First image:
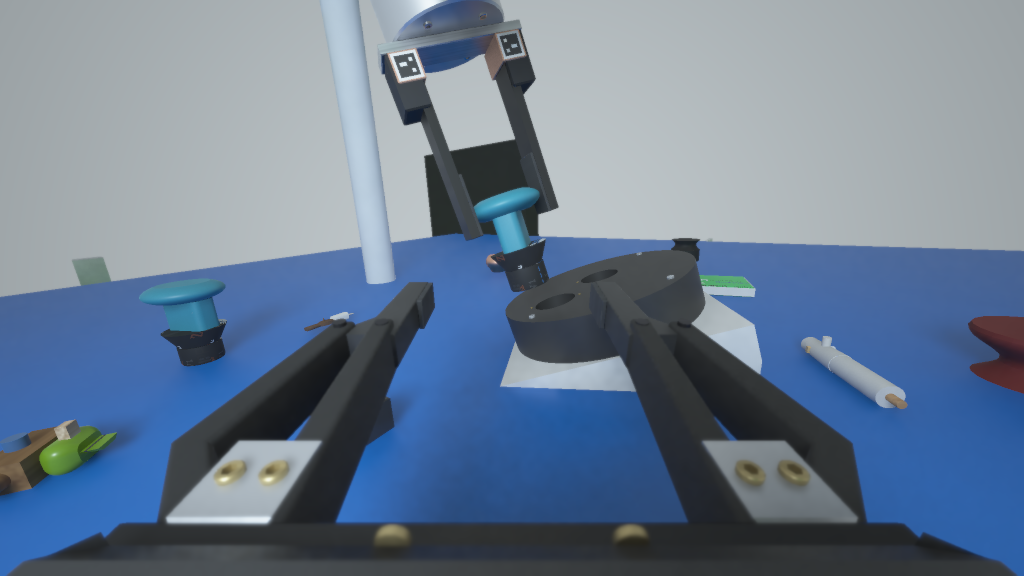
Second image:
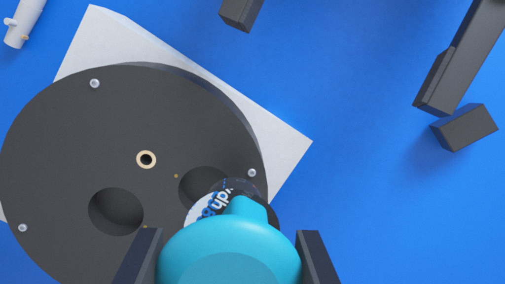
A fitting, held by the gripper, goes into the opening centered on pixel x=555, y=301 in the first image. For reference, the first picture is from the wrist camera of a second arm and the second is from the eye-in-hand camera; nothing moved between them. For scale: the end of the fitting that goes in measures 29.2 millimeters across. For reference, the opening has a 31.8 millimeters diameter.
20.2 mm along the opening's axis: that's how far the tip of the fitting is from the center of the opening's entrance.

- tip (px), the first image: (530, 285)
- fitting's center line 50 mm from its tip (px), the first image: (508, 219)
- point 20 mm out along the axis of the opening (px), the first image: (547, 277)
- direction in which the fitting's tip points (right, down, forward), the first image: [0.32, 0.93, 0.18]
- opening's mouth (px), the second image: (205, 191)
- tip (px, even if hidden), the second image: (233, 202)
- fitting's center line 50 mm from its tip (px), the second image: (230, 264)
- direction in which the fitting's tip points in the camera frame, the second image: [-0.03, -0.29, 0.96]
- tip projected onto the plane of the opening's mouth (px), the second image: (234, 186)
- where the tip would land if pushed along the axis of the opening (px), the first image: (539, 310)
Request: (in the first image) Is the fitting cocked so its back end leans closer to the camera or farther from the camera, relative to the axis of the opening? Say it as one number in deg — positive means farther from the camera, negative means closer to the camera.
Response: +1
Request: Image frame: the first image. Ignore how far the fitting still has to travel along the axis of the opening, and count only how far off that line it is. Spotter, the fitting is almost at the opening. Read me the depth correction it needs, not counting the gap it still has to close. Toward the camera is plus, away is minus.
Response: -10 mm
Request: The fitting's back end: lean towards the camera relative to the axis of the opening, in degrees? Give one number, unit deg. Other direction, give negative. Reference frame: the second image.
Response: 0
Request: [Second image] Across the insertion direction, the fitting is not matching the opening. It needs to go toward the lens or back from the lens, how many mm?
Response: Back from the lens, 5 mm.
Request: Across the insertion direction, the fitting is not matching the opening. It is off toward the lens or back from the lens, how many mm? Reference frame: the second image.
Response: Toward the lens, 5 mm.
